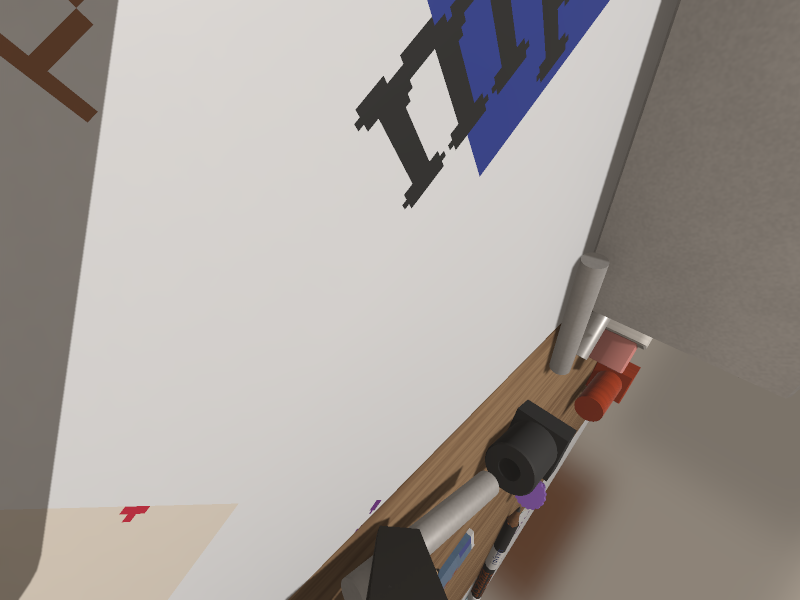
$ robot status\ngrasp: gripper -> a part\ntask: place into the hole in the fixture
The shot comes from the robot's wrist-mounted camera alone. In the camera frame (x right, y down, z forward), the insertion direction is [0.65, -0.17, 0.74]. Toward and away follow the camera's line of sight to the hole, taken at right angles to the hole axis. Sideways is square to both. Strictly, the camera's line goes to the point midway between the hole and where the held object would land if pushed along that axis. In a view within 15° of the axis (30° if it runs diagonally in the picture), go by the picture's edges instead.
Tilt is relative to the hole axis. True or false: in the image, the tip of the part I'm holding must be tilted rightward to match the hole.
False
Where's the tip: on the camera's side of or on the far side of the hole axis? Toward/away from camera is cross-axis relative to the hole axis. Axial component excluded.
camera's side
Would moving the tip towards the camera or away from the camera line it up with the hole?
away
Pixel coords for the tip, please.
(487, 483)
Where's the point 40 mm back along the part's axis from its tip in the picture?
(356, 593)
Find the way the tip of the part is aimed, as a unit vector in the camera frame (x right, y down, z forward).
[0.70, -0.12, 0.70]
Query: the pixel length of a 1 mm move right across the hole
4.3
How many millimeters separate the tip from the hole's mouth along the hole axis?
12.1 mm
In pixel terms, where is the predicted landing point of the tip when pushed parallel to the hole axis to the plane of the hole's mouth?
(510, 459)
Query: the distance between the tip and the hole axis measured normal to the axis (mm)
3.1 mm
